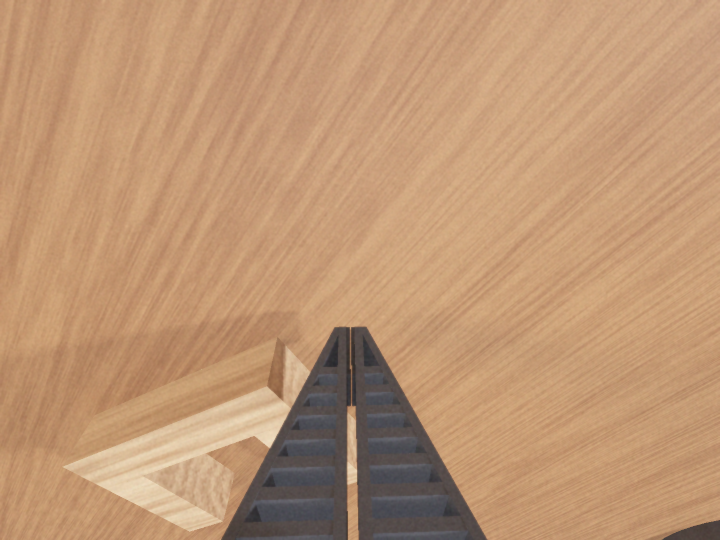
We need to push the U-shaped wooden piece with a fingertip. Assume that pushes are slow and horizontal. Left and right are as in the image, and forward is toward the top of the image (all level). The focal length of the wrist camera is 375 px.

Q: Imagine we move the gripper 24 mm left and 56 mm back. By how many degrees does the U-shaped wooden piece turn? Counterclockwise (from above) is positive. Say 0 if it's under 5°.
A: -15

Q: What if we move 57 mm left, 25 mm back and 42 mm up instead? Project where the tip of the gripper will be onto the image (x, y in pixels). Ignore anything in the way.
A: (167, 503)
